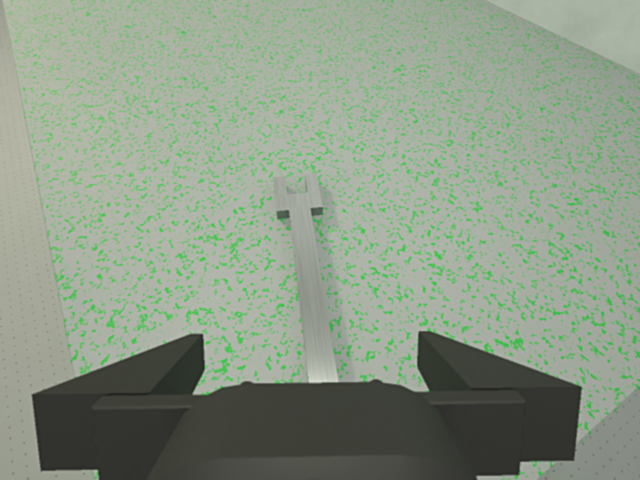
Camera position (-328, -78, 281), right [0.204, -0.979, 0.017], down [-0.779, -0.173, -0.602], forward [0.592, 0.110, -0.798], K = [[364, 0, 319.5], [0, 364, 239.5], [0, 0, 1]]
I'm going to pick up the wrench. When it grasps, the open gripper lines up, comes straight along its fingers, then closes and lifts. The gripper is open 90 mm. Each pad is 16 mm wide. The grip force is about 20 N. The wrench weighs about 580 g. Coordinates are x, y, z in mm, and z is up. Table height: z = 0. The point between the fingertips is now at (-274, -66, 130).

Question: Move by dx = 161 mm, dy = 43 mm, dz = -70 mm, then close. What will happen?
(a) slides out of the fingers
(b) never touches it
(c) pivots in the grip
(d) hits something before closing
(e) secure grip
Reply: b

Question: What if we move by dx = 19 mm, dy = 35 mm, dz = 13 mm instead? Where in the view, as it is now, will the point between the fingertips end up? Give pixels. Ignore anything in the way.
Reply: (242, 281)

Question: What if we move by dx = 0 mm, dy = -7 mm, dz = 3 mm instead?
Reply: (327, 350)
